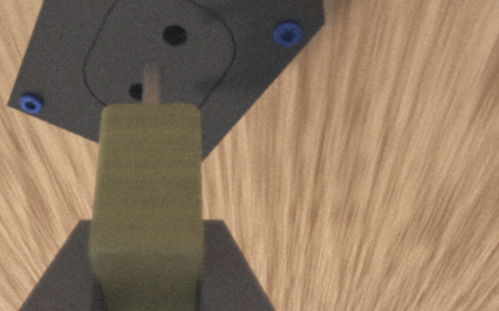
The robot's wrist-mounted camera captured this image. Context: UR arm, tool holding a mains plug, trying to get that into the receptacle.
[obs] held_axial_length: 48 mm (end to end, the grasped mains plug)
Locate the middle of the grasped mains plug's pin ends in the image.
[156, 102]
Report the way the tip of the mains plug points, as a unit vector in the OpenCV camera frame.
[0.01, -0.86, 0.51]
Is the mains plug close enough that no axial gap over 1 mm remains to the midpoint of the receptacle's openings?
No
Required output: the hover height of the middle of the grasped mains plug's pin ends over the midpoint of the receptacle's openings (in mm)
11.6 mm
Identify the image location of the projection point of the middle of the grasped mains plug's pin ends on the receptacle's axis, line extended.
[150, 99]
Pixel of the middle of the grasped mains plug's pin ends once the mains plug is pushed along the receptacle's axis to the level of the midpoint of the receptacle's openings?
[162, 67]
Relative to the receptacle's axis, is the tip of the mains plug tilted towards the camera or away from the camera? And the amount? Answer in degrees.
Towards, 2°
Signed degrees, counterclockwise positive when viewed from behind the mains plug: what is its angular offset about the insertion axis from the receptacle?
+28
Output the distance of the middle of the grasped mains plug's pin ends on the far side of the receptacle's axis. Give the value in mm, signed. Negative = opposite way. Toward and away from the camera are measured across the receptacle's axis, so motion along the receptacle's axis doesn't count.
0.3
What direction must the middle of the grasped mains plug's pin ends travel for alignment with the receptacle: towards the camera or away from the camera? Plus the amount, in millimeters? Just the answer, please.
Towards, 0.3 mm
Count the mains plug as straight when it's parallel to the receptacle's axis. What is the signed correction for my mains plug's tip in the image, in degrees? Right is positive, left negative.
6°
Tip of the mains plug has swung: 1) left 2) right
1
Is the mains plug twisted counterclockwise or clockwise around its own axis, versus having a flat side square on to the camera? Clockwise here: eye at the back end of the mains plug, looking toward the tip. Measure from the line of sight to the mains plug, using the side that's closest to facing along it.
Counterclockwise
